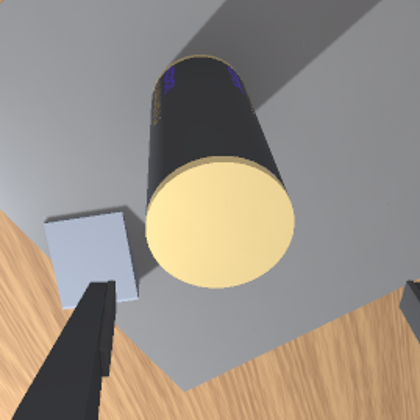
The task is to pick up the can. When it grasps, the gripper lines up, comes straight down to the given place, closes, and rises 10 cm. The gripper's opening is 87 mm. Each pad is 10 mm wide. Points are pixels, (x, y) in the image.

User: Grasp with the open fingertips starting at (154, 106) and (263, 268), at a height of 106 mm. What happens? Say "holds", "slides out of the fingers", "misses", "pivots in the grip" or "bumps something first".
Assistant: holds
